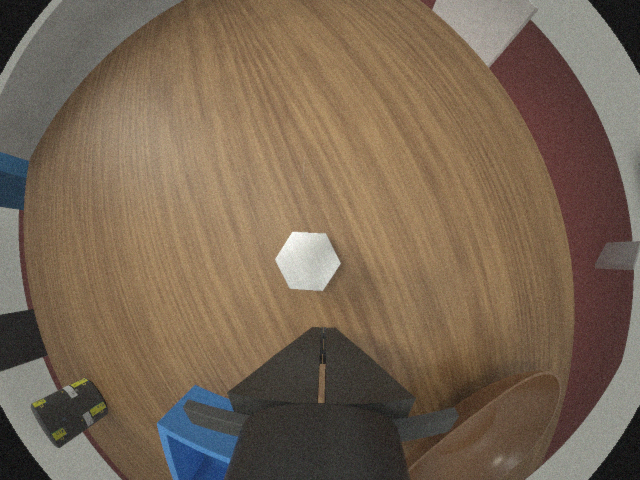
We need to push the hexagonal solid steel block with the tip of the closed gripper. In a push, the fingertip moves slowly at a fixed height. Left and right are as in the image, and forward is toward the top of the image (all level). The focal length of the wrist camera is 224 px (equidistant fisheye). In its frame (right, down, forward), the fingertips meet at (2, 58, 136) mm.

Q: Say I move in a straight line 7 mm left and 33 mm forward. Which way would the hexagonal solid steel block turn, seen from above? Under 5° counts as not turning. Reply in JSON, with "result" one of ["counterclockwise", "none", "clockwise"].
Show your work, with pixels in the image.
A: The push goes from (323, 330) to (312, 280).
In the image, it goes mostly up.
The center of mass is at (308, 260).
The push's line passes through the center of mass.
Pushing up, through the center of mass, slides it with almost no turn.
Answer: {"result": "none"}
